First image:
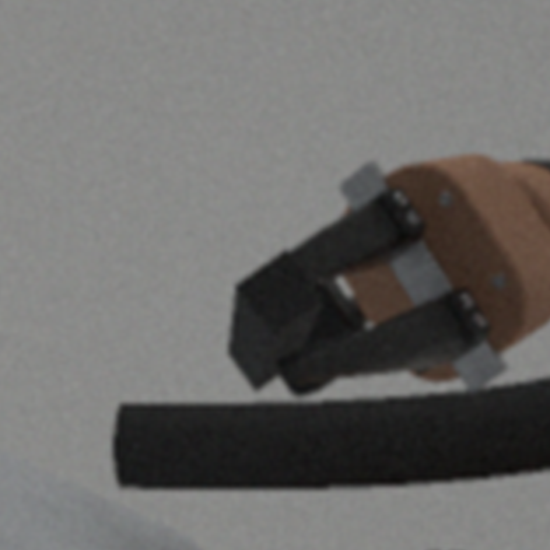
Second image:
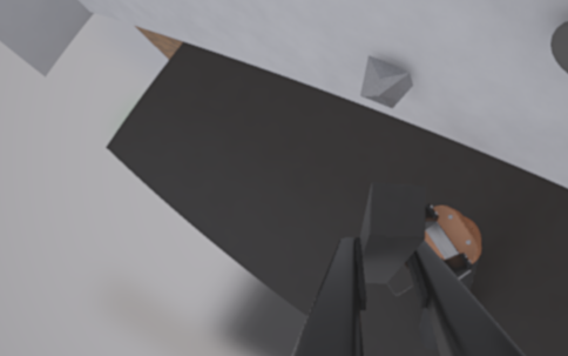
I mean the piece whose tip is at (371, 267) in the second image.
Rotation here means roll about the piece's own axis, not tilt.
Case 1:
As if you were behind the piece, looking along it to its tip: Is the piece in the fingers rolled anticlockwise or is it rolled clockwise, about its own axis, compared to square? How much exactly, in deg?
4 degrees clockwise
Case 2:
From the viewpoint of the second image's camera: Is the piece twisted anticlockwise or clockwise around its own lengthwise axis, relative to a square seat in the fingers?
clockwise
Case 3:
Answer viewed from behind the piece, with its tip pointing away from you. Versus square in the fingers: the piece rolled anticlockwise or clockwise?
clockwise
